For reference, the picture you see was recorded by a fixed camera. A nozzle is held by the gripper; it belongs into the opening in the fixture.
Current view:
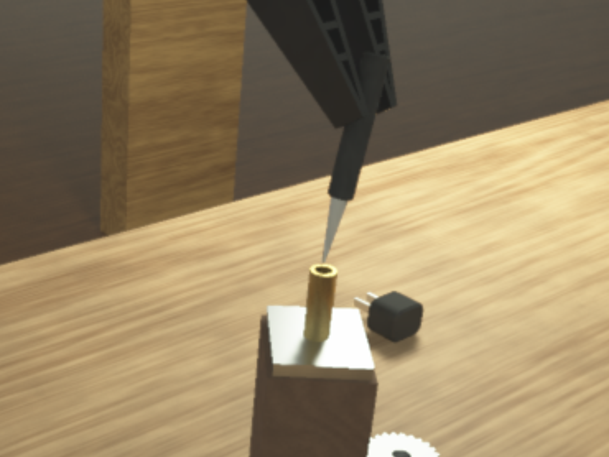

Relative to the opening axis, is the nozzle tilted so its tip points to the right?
no
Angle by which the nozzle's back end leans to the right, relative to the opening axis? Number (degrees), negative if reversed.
7.9
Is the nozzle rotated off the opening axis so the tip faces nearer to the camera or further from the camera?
nearer
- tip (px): [323, 262]
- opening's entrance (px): [323, 270]
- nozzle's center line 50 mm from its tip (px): [352, 147]
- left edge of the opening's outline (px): [314, 268]
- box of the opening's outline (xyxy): [314, 265, 333, 274]
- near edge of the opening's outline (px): [323, 274]
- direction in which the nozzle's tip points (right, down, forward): [-0.21, 0.95, 0.22]
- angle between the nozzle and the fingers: 35.9°
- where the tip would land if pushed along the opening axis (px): [322, 268]
